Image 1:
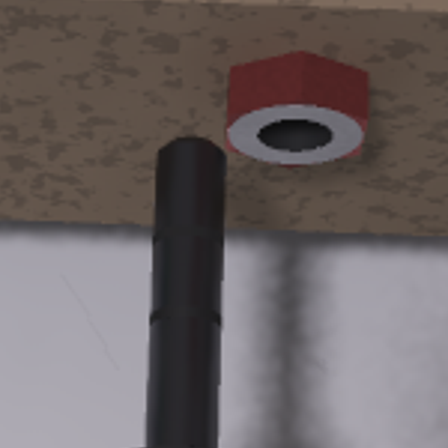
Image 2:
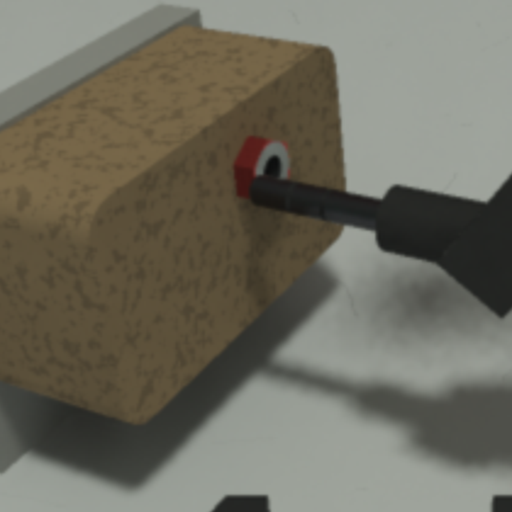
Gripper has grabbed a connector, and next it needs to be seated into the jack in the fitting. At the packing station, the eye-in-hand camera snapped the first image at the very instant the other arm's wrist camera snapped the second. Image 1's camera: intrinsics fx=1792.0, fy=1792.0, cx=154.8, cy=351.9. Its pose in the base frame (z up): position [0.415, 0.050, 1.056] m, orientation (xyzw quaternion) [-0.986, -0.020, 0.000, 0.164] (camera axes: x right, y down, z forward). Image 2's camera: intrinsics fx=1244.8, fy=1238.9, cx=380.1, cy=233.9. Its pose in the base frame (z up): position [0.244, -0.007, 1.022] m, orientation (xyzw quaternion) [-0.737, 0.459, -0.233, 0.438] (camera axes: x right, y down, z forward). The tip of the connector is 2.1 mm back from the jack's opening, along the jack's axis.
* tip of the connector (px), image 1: (191, 147)
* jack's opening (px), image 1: (295, 135)
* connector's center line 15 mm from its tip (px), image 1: (186, 302)
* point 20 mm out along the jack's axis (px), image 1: (292, 341)
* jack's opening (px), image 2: (272, 171)
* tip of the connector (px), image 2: (254, 189)
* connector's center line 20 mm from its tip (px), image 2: (344, 208)
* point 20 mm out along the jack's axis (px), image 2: (359, 189)
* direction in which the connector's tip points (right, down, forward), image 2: [-0.88, -0.19, 0.43]
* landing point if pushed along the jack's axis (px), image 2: (245, 187)
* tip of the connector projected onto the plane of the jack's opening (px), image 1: (192, 126)
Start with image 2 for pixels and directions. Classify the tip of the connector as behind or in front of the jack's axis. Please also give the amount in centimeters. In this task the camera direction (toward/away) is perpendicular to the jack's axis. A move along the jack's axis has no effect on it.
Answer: 0.85 cm in front
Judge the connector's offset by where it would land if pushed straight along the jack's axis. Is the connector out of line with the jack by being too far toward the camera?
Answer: Yes
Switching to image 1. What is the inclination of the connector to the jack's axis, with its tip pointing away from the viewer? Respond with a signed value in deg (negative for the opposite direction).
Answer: 0.0
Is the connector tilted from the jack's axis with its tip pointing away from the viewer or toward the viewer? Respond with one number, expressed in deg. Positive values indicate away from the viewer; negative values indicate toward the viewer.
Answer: 0.0
